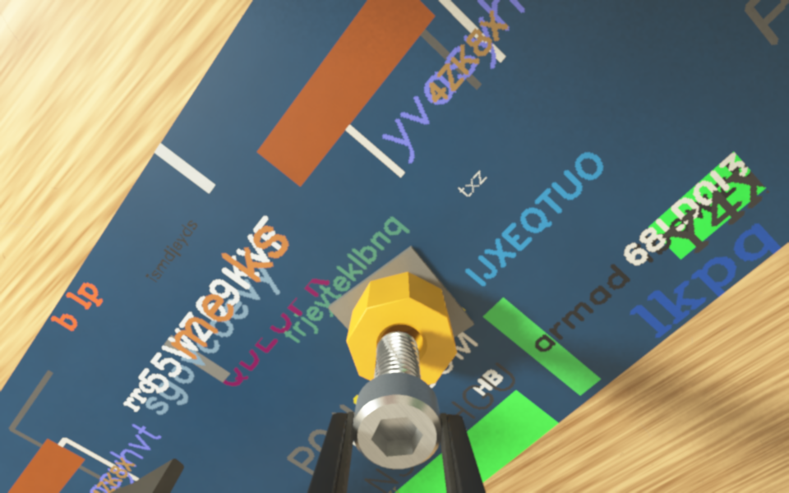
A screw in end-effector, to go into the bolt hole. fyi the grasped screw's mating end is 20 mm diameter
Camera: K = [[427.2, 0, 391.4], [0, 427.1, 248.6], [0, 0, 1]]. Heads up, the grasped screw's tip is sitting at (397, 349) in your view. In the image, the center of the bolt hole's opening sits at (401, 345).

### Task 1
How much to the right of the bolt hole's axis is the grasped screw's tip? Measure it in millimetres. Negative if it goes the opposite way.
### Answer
-2.0
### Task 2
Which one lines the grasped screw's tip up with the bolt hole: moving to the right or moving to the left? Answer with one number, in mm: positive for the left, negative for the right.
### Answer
-2.0
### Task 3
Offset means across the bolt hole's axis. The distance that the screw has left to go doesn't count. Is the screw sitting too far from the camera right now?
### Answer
No
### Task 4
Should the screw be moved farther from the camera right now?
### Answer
Yes
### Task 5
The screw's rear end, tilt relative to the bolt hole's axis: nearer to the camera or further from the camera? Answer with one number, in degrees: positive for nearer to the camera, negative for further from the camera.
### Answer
+3
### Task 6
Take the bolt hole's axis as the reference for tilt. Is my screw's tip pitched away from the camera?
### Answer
Yes.
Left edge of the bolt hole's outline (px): (380, 345)
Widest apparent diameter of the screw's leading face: 38 px
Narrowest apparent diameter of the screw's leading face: 34 px
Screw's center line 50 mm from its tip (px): (397, 422)
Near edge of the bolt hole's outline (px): (401, 326)
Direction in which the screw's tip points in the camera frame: [0.02, -0.30, 0.95]
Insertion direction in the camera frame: [0.01, -0.35, 0.94]
